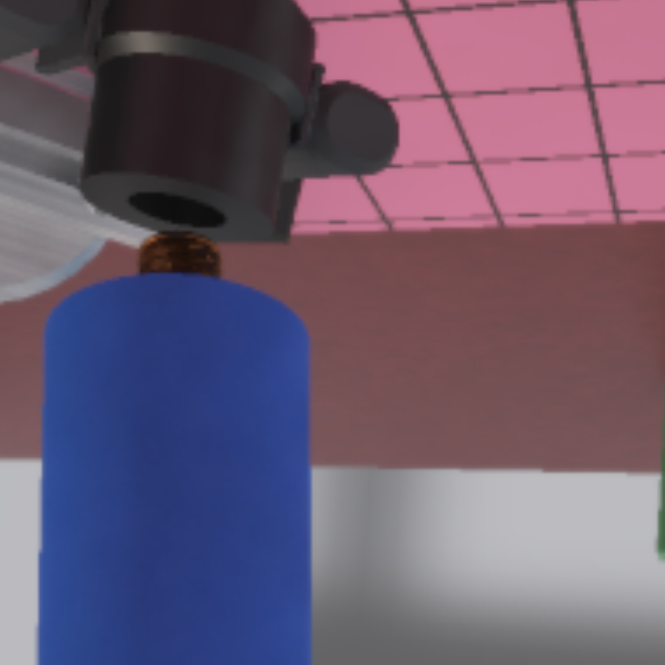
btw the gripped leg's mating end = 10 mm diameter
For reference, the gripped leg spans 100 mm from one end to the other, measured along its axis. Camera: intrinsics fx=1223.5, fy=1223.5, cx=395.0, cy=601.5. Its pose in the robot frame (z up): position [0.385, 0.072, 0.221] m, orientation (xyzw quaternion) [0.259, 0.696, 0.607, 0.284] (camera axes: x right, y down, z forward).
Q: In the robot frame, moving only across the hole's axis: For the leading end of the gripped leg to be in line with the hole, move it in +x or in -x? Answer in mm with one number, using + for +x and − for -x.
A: -2
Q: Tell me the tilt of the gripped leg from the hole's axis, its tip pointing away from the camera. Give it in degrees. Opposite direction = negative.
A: 18.1
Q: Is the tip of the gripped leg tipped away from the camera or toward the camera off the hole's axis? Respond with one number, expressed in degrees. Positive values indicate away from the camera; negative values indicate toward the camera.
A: 18.1
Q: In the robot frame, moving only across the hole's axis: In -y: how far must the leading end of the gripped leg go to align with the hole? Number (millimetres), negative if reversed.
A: 3
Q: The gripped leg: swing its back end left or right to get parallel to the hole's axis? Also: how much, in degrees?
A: 7.2° left
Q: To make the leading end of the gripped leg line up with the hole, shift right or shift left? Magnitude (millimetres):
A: 1 mm left
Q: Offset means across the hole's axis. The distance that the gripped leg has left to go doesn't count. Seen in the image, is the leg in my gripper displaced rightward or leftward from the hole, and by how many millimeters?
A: Rightward, 1 mm
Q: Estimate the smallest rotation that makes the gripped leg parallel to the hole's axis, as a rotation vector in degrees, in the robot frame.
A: [-3, 19, 0]
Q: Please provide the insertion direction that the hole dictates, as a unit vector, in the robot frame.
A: [-0.12, -0.01, -0.99]
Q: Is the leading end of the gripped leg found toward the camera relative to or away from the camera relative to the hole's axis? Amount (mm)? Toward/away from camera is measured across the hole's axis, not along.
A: 4 mm away
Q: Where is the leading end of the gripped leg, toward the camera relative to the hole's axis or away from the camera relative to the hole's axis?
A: Away
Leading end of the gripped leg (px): (180, 252)
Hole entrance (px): (177, 210)
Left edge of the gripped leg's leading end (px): (139, 247)
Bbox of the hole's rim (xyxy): [127, 192, 226, 227]
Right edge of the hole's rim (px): (226, 221)
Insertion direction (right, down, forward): [0.15, -0.99, 0.01]
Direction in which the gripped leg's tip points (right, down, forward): [-0.04, -0.96, 0.28]
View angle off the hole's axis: 73.8°
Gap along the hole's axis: 4 mm
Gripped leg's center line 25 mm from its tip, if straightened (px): (147, 460)
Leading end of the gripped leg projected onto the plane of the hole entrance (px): (185, 221)
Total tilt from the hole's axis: 19.4°
